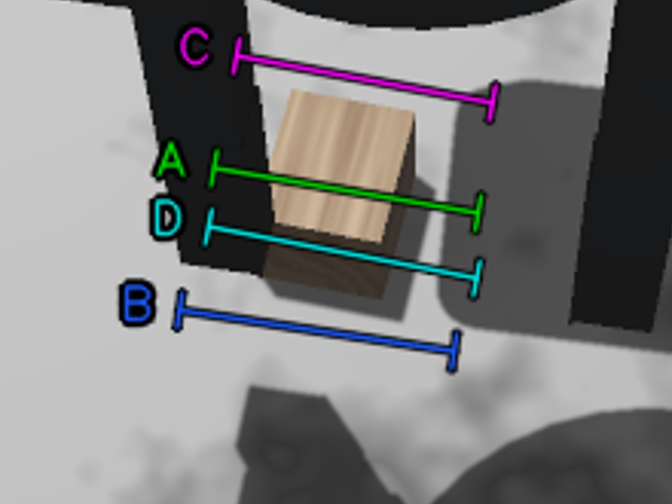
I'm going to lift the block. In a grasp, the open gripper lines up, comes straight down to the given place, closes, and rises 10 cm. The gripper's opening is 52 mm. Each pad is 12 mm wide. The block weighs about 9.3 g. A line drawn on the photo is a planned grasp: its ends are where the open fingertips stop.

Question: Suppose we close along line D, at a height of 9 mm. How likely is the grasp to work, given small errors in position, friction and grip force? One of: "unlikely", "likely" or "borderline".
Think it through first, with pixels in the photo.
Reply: Open fingertips: (208, 226) and (476, 278)
Way in: clear.
The fingers overlap it by 13 mm from their tips.
Width at the pads: 24 mm
Once gripped, the pads press on it head-on.
Weight: about 9.3 g
Center of mass: (337, 195), 12 mm horizontally from the middle of where it's gripped
The pads can hold that.
Answer: likely
